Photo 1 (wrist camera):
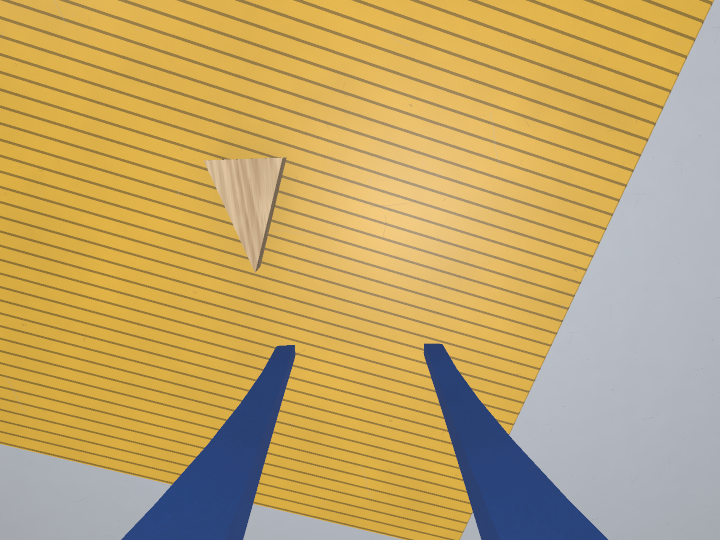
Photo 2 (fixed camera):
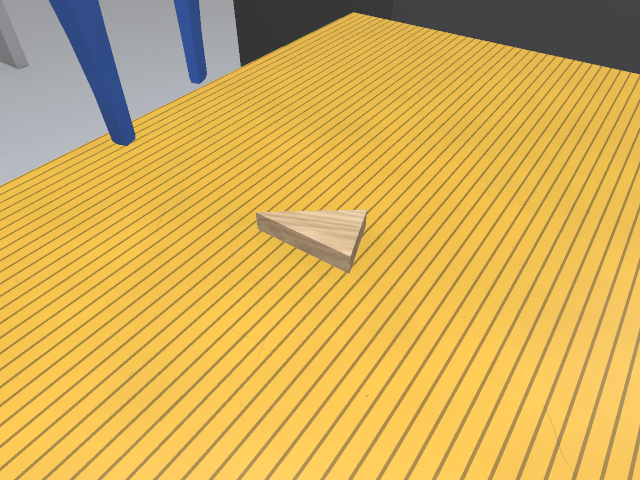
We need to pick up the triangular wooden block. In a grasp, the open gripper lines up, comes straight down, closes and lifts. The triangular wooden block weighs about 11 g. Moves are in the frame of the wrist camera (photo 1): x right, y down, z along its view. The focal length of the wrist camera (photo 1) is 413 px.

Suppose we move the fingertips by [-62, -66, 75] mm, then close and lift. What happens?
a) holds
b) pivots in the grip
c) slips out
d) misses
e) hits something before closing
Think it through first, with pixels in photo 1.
Open fingertips: [202, 200] and [287, 199]
Their height above the table: 20 mm
Way in: clear.
Between the pads: nothing. They close 7 mm short of it.
Answer: d

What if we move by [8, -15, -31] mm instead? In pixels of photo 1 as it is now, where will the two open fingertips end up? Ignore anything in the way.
[307, 319] and [471, 317]

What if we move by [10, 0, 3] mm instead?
[324, 348] and [449, 346]

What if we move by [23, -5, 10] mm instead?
[358, 332] and [479, 330]

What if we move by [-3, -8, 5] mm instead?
[288, 326] and [412, 325]

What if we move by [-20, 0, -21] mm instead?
[220, 363] and [370, 361]

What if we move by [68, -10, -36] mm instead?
[524, 339] and [694, 337]

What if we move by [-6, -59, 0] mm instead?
[279, 186] and [407, 184]

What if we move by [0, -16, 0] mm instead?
[295, 304] and [423, 303]
